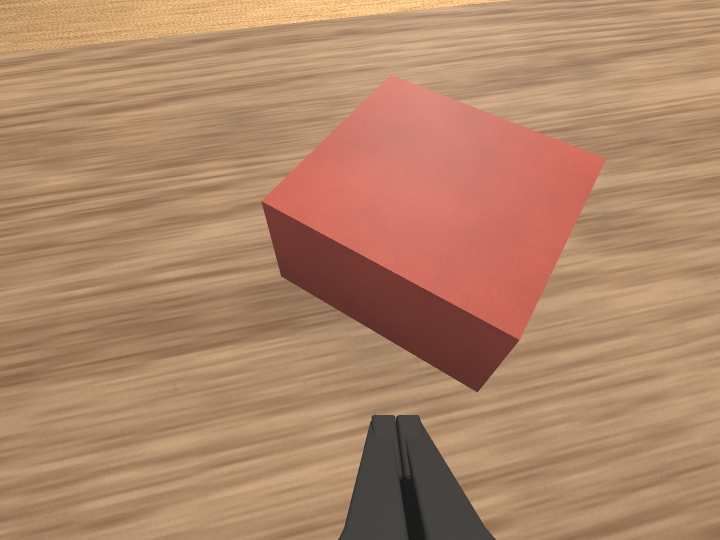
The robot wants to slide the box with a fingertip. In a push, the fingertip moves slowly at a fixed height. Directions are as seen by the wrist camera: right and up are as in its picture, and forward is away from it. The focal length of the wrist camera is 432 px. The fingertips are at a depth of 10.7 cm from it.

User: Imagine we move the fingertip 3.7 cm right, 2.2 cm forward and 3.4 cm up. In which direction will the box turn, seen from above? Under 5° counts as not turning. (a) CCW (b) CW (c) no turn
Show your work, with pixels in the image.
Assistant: The push goes from (394, 441) to (511, 299).
In the image, it goes mostly up.
The center of mass is at (431, 222). Projected to the push's height, it's at (434, 207).
The push's line passes right of the center of mass.
Pushing up, right of the center of mass, turns it counterclockwise.
Answer: a

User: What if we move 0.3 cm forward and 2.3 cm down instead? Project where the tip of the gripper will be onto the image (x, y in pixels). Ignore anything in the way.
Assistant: (393, 526)

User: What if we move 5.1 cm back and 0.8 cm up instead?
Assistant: (425, 539)
